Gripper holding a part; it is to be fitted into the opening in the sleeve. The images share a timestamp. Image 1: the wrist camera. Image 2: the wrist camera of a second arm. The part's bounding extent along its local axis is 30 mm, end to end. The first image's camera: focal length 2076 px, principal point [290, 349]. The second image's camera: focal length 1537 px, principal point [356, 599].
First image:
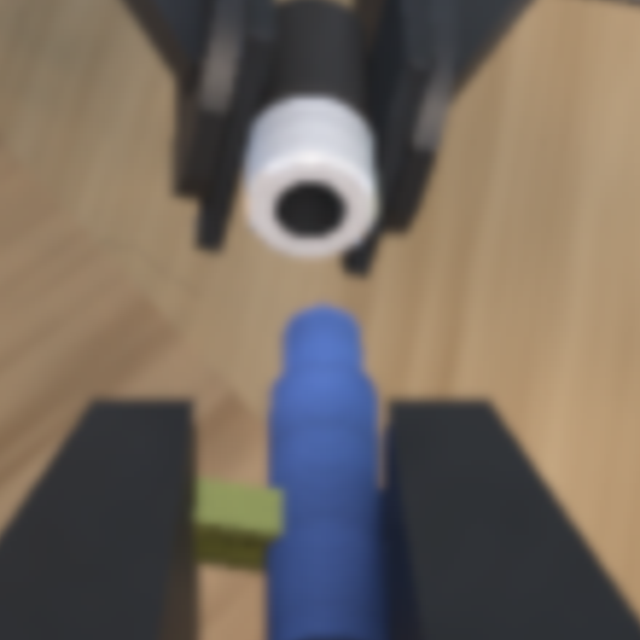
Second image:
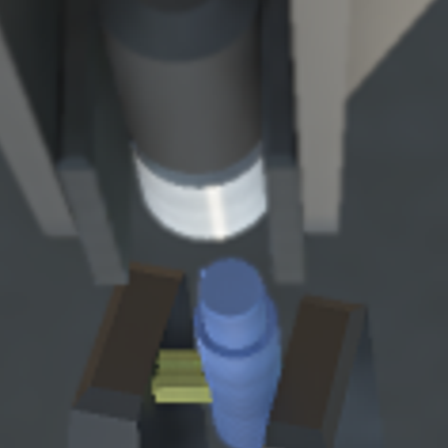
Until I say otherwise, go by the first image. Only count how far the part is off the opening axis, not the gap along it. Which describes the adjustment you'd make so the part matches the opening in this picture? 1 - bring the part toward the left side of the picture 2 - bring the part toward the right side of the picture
1
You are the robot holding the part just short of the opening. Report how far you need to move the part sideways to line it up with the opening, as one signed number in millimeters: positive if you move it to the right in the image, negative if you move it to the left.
-1 mm
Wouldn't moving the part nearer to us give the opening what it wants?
No
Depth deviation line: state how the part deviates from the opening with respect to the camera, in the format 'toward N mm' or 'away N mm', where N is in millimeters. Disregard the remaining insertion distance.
toward 1 mm
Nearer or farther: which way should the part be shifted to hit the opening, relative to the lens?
Farther
